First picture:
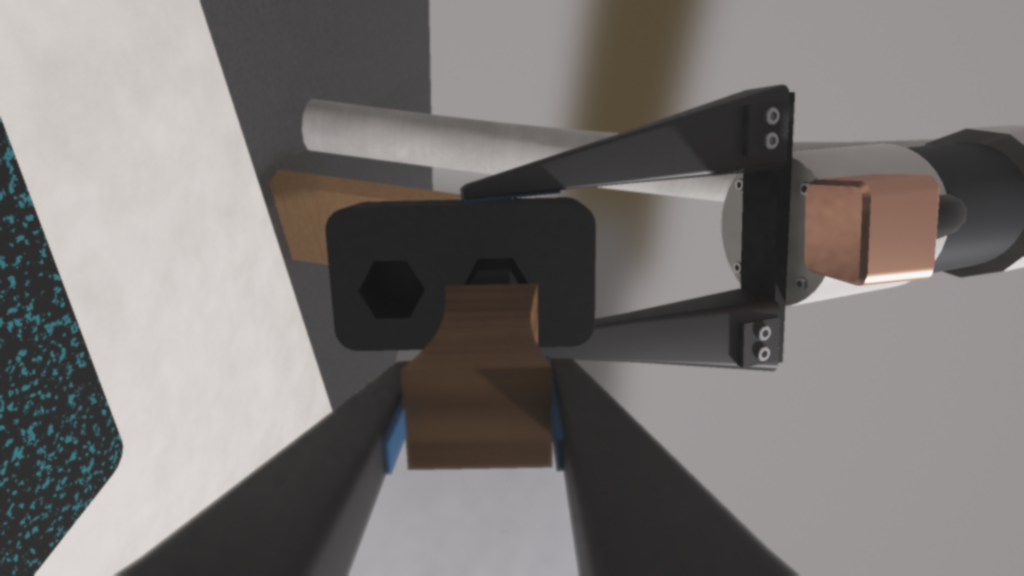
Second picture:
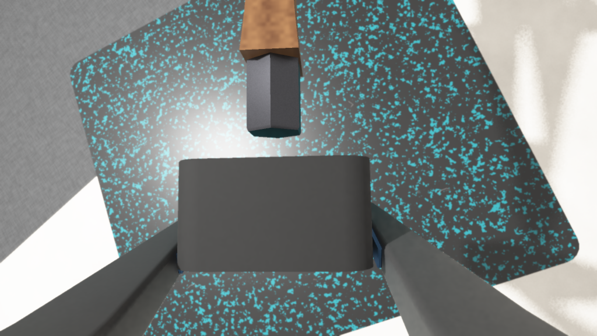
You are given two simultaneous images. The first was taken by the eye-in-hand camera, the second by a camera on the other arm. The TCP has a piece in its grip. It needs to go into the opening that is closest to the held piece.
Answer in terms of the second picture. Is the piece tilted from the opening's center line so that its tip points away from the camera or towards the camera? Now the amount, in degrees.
0 degrees
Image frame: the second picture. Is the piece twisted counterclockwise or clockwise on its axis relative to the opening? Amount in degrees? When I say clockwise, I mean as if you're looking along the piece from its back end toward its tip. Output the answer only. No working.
0 degrees
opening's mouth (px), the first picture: (496, 287)
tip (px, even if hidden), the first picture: (495, 296)
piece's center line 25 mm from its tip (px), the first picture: (491, 321)
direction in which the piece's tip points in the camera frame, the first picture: [0.00, -0.23, 0.97]
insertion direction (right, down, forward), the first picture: [0.00, -0.23, 0.97]
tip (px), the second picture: (274, 133)
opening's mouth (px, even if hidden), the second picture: (275, 168)
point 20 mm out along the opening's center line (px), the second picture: (274, 103)
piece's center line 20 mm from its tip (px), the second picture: (274, 69)
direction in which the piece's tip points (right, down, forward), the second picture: [0.02, 1.00, -0.09]
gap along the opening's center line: 11 mm
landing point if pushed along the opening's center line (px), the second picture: (275, 168)
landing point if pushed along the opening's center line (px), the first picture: (496, 287)
